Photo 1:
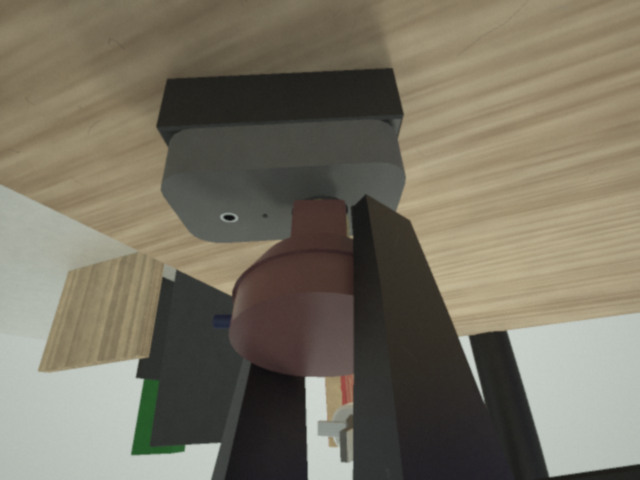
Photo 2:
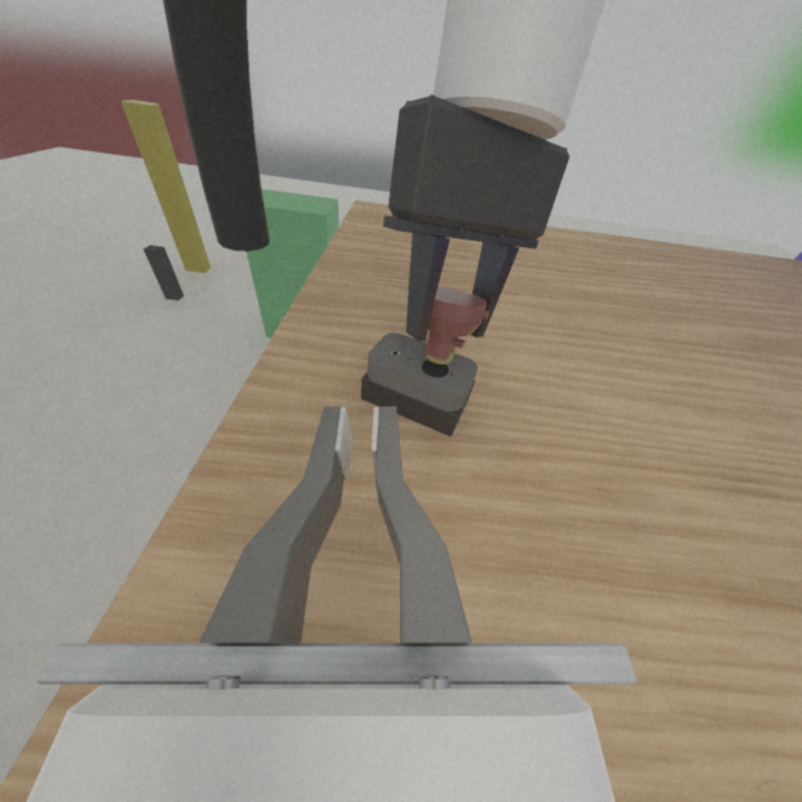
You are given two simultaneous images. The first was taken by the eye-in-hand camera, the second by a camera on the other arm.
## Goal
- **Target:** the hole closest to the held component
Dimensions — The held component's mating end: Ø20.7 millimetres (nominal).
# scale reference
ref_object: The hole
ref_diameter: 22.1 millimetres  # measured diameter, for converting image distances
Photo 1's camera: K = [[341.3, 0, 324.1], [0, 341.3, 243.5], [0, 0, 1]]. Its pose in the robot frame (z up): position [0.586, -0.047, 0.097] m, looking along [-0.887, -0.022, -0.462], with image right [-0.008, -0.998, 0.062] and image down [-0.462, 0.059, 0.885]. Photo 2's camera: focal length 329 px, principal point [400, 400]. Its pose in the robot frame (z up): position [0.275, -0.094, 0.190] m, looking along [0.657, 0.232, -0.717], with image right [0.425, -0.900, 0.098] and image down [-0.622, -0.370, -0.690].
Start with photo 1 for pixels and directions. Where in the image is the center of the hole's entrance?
[320, 212]

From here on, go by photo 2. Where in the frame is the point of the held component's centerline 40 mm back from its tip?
[450, 308]

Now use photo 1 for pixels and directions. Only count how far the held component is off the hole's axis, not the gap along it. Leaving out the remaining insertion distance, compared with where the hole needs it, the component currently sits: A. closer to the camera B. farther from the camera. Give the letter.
A

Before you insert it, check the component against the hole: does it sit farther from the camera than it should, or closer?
Closer

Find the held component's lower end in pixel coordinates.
[320, 218]

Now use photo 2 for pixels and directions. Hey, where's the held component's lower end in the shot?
[438, 359]

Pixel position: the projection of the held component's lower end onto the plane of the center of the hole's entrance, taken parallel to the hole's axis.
[437, 364]

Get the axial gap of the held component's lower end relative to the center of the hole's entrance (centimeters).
0.58 cm

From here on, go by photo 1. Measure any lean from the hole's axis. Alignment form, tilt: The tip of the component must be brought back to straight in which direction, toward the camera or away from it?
The tip must be brought back 15° toward the camera.

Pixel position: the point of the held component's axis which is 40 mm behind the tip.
[319, 312]

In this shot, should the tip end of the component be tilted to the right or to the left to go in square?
It should be tilted to the left.

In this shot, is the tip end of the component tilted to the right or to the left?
It's tilted to the right.

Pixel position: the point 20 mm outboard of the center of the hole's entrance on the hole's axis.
[323, 258]

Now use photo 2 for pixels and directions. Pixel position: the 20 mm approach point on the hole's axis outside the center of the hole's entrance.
[439, 347]

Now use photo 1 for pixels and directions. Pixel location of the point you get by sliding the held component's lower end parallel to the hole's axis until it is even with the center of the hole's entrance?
[319, 205]

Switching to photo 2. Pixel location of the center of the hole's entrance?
[435, 368]

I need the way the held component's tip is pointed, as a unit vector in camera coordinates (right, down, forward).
[-0.15, 0.85, 0.51]

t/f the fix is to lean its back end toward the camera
true

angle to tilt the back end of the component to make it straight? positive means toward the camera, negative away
+15°
